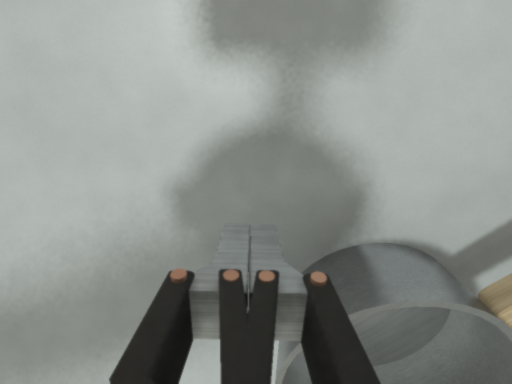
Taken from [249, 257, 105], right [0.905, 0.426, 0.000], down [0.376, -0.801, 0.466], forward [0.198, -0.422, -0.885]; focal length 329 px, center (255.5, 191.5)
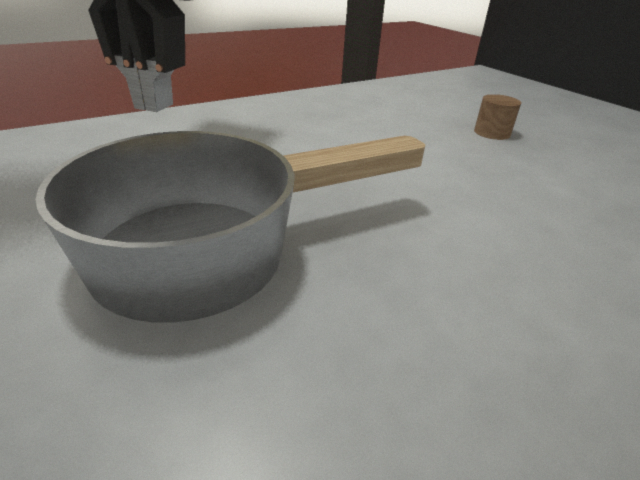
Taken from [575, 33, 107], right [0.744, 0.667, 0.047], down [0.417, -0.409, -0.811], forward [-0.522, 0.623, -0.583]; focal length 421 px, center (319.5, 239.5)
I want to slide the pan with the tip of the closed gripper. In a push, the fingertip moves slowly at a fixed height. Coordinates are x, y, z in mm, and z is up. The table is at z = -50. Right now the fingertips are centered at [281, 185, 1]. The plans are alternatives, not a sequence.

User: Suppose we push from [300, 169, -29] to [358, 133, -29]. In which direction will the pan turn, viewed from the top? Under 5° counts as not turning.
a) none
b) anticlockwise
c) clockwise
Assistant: b

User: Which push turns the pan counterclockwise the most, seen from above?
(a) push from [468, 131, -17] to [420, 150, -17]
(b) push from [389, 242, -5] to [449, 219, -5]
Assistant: (a)
